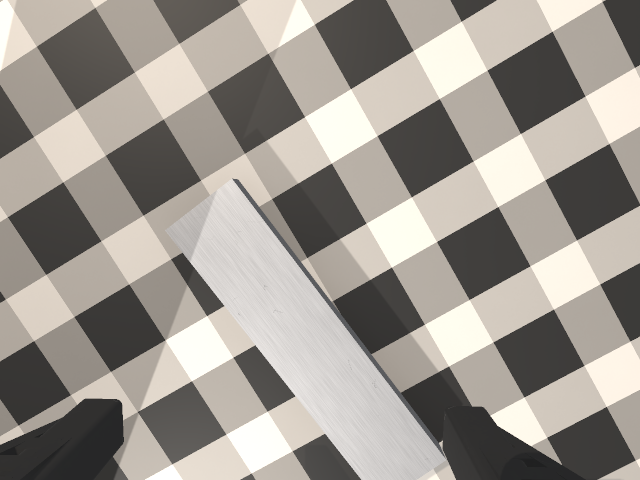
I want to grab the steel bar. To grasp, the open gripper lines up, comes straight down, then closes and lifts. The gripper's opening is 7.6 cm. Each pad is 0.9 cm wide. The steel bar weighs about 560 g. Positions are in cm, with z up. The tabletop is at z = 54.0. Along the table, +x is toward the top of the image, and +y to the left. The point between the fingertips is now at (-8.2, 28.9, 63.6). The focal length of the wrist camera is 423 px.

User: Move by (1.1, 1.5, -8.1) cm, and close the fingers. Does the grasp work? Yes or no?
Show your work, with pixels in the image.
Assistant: Open fingertips: (179, 293) and (357, 296)
Their height above the table: 1.5 cm
Way in: clear.
Between the pads: nothing. They close 0.3 cm short of it.
Answer: No
